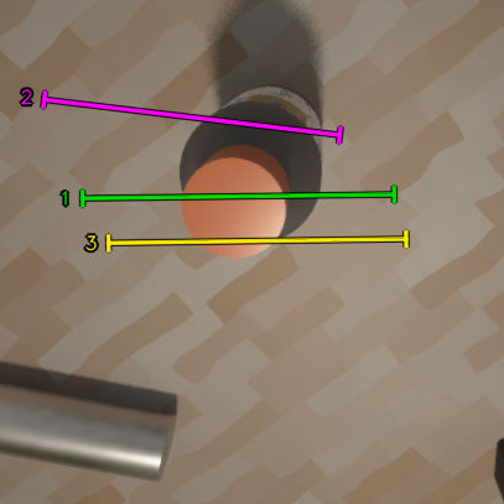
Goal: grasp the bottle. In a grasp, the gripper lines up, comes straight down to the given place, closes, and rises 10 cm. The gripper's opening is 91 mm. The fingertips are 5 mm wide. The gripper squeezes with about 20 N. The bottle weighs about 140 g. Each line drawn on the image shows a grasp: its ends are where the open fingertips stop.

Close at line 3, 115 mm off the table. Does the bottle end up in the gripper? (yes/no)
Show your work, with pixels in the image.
Open fingertips: (108, 243) and (406, 238)
Way in: clear.
The fingers overlap it by 18 mm from their tips.
They meet a corner or a slope.
That's too steep for friction to hold.
Answer: no
